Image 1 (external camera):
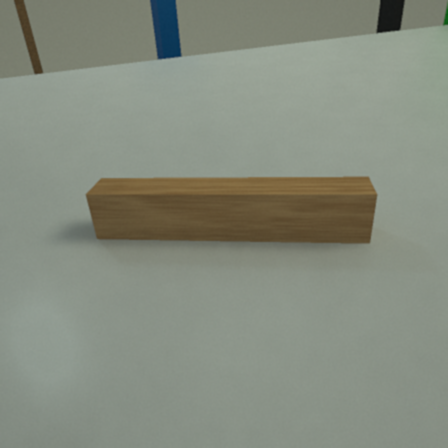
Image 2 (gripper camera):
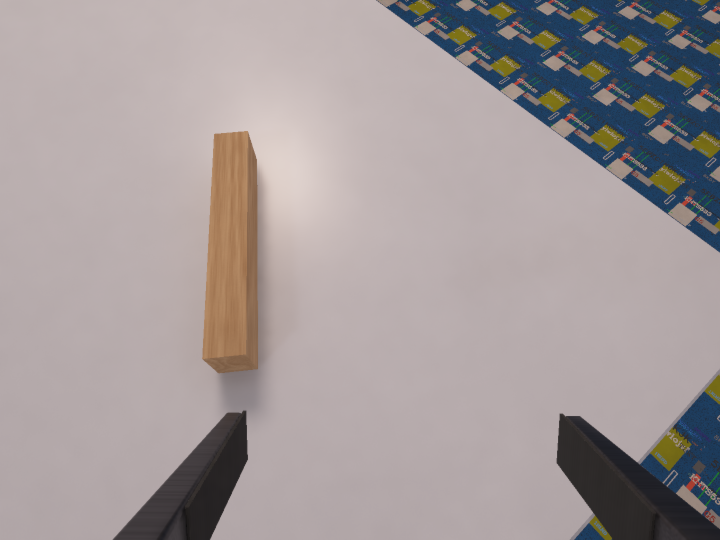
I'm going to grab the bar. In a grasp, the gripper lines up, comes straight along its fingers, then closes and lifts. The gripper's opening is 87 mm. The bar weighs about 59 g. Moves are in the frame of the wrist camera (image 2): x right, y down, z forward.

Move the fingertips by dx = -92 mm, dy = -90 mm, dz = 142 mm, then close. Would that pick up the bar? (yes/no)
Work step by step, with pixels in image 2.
Open fingertips: (151, 196) and (297, 196)
Their height above the table: 35 mm
Way in: clear.
Between the pads: nothing. They close 2 mm short of it.
Answer: no
